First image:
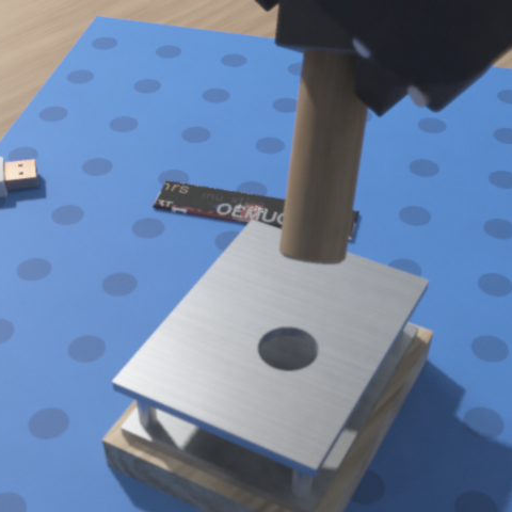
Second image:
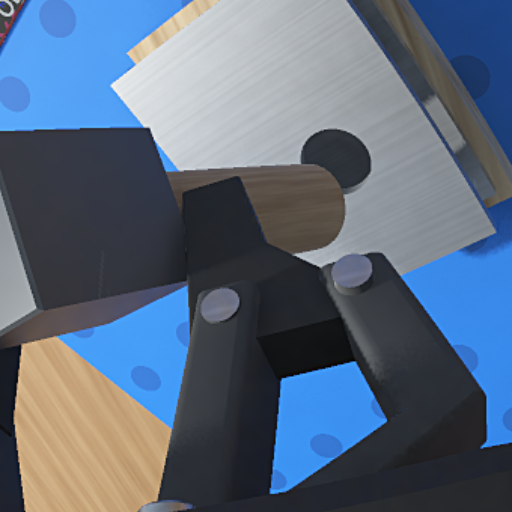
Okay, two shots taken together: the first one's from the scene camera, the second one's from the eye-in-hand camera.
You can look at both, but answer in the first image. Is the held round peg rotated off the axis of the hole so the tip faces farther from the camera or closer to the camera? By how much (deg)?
31° closer
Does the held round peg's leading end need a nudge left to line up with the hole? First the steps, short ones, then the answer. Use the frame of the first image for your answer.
Tip at (311, 258), hole at (288, 348)
Gap along the axis ≈ 29.9 mm
Pushed straight in, it lands at (304, 344)
Its miss has a component of 16.6 px right
Scale that way ≈ 3.74 px/mm
Offset = 16.6 / 3.74 = 4.4 mm
=> yes
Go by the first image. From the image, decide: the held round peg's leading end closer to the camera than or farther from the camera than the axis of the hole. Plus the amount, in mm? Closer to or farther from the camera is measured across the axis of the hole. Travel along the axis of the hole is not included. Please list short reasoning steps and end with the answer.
The first image: tip at (311, 258), hole at (288, 348)
The second image: tip at (312, 206), hole at (335, 162)
Let g be the gap along the axis, d the offset away from the first image's camera, and s the offset to the right in the first image
s ≈ 4.4 mm
In the first image it looks 21.8 mm out along the axis: 0.69 g + 0.72 d - 0.01 s = 21.8
In the second image it looks -0.8 mm across the axis (right is positive): -0.98 d + 0.19 s = -0.8
Solving: g = 29.9 mm, d = 1.7 mm
=> 1.7 mm farther
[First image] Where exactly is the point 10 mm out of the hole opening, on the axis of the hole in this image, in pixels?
(289, 321)
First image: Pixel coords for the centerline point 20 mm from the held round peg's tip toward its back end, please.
(323, 172)
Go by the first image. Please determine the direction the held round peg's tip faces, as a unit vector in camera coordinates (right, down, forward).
[-0.11, 0.94, 0.33]
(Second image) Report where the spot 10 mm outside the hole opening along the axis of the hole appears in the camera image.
(327, 182)
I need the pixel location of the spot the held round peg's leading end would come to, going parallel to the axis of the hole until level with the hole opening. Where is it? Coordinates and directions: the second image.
(339, 143)
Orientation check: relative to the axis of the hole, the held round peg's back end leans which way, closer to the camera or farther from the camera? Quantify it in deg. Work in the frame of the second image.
11° closer
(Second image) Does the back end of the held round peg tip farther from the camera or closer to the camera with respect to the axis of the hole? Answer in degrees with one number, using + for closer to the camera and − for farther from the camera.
11
